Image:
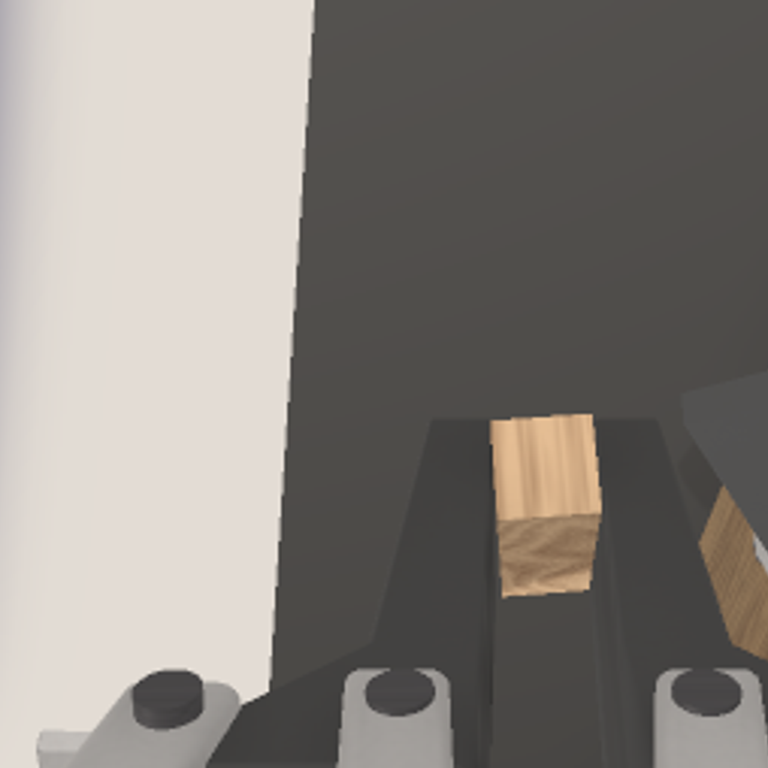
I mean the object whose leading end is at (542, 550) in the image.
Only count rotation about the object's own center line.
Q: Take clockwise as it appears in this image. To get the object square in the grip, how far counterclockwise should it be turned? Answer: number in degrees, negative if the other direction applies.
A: -4
